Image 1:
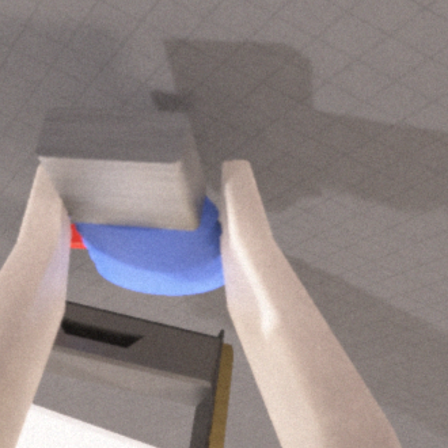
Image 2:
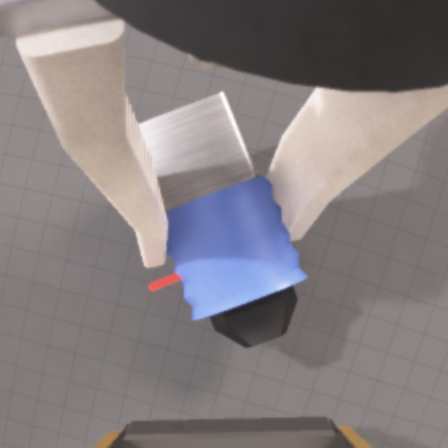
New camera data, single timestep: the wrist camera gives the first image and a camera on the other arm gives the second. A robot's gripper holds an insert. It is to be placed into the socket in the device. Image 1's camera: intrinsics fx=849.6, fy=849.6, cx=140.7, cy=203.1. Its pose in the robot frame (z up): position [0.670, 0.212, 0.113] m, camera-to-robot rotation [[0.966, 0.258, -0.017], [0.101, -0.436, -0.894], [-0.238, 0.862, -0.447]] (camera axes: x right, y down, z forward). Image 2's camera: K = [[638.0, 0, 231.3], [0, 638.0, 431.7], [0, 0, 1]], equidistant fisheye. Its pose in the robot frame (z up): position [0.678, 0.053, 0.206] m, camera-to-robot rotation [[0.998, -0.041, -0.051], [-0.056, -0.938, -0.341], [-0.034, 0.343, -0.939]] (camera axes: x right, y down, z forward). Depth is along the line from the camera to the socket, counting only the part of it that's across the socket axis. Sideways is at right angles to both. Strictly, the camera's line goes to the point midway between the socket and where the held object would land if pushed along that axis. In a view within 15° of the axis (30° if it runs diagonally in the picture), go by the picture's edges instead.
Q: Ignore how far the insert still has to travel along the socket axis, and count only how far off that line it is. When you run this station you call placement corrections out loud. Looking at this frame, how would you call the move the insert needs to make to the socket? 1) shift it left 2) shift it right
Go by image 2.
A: 1
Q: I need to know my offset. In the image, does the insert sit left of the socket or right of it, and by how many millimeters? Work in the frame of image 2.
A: Right of it, 14.7 mm
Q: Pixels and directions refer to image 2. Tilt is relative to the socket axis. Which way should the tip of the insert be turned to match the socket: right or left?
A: Left
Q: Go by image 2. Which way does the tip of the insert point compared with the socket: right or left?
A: Right
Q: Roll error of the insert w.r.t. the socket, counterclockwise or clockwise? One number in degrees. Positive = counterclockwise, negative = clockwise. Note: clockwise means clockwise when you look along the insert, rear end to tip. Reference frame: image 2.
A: 0.4
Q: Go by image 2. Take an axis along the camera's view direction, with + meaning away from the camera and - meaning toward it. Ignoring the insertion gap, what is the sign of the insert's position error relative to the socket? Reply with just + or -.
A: +
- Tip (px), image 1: [171, 289]
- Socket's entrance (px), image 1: [97, 332]
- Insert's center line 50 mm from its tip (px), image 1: [129, 182]
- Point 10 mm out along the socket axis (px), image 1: [101, 320]
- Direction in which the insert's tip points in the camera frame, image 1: [0.19, 0.51, 0.84]
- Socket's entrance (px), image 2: [213, 425]
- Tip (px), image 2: [266, 341]
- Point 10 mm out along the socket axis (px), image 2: [212, 389]
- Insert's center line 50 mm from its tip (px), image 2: [199, 168]
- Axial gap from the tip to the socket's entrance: 0.0213 m
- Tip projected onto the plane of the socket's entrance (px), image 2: [266, 416]
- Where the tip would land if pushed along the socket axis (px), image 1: [157, 318]
